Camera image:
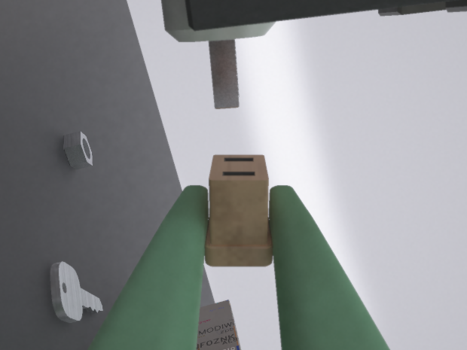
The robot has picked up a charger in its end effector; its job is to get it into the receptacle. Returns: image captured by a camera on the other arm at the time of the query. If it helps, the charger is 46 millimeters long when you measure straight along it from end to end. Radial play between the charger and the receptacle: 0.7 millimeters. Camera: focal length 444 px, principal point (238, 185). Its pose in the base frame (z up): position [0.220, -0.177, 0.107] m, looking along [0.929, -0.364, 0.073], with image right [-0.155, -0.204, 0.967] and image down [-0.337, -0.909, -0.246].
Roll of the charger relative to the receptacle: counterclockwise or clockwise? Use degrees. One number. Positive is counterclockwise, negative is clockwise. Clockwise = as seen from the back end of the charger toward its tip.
0
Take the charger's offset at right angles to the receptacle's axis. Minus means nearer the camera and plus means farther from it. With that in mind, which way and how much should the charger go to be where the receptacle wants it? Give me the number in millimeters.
-4.2 mm
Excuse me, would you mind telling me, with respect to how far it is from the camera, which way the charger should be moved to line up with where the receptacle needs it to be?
Nearer the camera
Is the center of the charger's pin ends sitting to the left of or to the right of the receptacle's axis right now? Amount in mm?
left, 2.9 mm
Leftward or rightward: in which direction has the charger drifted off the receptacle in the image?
Leftward
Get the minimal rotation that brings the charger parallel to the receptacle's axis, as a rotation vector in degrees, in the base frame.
[4, 0, -2]
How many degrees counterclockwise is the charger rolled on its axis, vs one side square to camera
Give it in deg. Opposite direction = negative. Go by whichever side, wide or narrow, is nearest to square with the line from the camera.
-2
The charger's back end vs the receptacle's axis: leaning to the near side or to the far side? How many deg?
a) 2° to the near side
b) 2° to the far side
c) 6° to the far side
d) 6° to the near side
a
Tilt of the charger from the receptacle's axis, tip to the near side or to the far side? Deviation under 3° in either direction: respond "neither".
neither
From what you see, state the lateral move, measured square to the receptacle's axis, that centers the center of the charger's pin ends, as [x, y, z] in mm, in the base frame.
[-4.6, -0.5, 2.3]
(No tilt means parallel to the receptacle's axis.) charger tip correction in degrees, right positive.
-4
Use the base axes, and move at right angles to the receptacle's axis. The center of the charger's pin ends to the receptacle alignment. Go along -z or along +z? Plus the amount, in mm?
+z, 2.3 mm
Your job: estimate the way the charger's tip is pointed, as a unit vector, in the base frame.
[0.03, -0.99, -0.13]
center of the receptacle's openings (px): (238, 166)
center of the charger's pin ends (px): (227, 103)
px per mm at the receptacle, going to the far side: 1.1
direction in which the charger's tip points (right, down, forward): [0.07, 0.92, 0.38]
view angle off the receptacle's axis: 72°
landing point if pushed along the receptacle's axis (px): (228, 161)
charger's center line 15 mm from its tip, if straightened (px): (227, 44)
